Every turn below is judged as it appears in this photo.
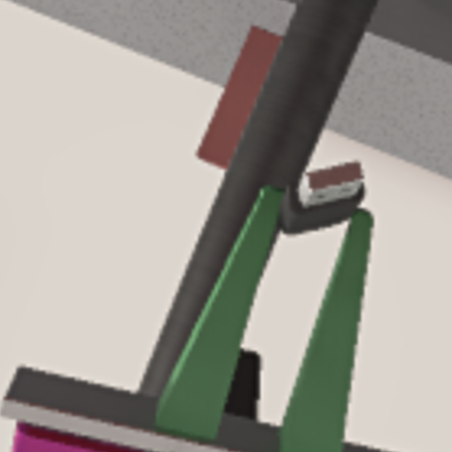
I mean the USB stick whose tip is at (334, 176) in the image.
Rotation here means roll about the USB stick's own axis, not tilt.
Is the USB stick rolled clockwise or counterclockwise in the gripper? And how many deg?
26° counterclockwise
